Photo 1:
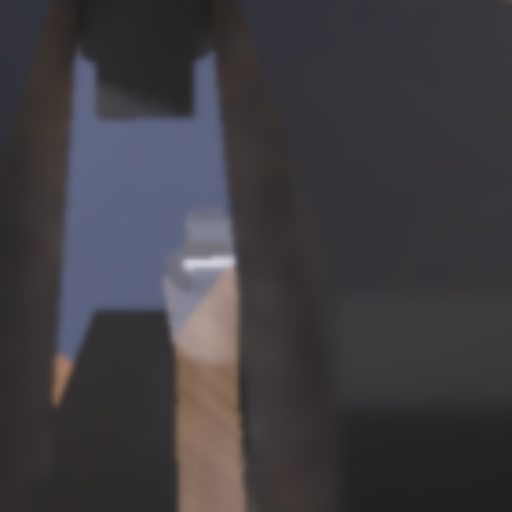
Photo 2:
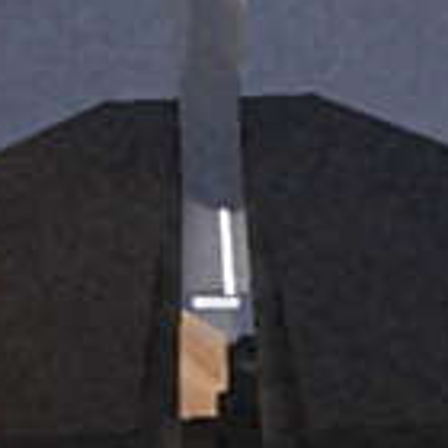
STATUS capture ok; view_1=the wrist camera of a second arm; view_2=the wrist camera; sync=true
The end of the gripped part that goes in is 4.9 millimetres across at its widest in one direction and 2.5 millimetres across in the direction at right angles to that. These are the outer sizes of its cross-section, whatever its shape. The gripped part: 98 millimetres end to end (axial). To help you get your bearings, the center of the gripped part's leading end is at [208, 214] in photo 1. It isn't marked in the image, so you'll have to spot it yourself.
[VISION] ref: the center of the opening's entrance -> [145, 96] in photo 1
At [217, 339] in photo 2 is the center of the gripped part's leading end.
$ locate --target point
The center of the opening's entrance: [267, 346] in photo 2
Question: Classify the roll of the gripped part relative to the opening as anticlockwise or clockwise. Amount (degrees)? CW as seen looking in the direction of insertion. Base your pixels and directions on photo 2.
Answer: Unclear from this view: probably between 8.0 degrees clockwise and 21.0 degrees anticlockwise. I'd look again from closer, or from another side.

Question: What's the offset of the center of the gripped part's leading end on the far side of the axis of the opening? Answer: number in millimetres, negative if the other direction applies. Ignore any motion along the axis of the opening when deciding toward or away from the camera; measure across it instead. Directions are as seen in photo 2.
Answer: -10.7

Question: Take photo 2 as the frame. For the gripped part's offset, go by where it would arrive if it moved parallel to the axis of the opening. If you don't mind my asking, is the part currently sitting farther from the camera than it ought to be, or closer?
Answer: closer

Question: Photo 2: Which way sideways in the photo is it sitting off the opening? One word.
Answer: left

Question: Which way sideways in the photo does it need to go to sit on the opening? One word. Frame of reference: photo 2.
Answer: right
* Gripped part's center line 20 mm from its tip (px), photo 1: [207, 364]
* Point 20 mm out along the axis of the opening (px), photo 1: [148, 248]
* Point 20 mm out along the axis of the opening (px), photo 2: [262, 187]
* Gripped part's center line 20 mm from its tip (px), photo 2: [211, 168]
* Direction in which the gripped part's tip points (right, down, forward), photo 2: [0.04, 0.97, 0.23]
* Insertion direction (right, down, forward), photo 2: [0.04, 0.97, 0.23]
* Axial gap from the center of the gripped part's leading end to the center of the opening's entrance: 6.1 mm
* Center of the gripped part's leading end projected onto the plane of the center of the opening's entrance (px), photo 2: [219, 389]
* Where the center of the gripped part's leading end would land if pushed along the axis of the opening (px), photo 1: [208, 165]
